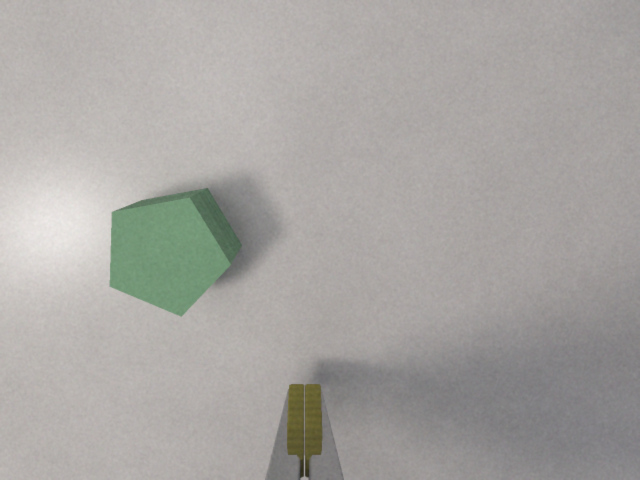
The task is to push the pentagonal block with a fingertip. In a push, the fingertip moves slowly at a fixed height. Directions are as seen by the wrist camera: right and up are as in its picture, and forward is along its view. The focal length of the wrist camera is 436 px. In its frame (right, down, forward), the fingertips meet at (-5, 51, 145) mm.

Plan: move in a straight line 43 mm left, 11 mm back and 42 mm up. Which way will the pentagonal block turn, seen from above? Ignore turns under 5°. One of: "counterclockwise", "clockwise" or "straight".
clockwise

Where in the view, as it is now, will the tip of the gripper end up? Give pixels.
(163, 270)

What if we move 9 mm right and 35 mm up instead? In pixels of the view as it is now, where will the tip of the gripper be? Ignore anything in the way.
(330, 287)

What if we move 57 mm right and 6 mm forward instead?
(469, 386)
